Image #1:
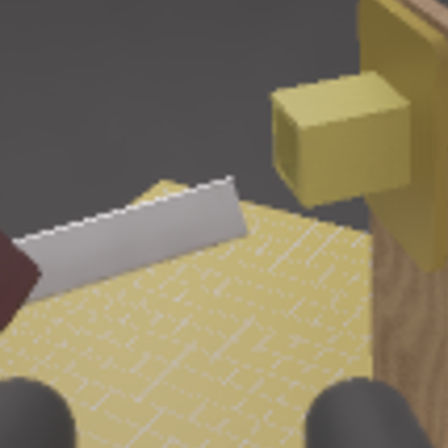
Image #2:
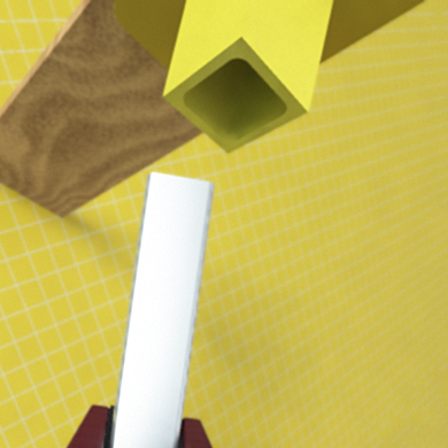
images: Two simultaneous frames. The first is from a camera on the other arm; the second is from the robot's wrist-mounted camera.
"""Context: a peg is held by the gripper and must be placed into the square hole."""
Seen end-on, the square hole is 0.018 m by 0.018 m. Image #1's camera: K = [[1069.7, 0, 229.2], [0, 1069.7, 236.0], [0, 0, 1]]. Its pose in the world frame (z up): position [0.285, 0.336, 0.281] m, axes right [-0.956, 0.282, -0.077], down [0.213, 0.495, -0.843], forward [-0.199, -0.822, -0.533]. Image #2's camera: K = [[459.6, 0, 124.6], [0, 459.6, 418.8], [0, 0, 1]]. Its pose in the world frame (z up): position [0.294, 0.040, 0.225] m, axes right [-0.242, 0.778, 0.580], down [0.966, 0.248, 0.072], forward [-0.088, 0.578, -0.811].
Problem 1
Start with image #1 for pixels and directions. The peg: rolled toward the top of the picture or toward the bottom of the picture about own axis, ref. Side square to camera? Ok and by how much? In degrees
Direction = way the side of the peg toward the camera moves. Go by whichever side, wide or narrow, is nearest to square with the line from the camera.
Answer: Unclear from this view: probably between 29° up and 4° down. A closer look or another angle would help.
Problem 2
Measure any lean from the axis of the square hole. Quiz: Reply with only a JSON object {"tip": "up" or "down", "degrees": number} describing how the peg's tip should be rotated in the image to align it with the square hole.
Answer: {"tip": "down", "degrees": 4}
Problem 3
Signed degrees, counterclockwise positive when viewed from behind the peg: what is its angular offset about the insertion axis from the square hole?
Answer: +34
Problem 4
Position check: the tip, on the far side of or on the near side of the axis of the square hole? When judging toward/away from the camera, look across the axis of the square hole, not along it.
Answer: Far side
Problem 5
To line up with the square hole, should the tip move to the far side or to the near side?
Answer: Near side
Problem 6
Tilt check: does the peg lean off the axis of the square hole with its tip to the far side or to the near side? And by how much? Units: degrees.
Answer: Far side, 6°
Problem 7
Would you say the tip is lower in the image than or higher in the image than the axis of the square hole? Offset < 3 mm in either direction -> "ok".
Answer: Lower
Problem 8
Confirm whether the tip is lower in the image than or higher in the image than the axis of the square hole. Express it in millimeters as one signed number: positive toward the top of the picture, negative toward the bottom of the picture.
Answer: -12.2
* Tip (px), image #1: (231, 209)
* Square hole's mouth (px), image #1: (287, 149)
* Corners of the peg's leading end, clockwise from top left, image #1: (214, 185), (231, 176), (249, 235), (231, 241)
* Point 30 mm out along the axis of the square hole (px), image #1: (176, 173)
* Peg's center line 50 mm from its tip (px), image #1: (48, 265)
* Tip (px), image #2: (176, 194)
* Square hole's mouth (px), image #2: (233, 104)
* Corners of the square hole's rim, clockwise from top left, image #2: (177, 98), (239, 52), (292, 110), (229, 144)
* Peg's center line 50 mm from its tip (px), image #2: (148, 396)
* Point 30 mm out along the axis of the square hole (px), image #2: (204, 230)
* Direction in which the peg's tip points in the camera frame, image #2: [0.14, -0.99, 0.00]
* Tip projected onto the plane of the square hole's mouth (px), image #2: (191, 132)
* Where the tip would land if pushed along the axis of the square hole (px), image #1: (290, 196)
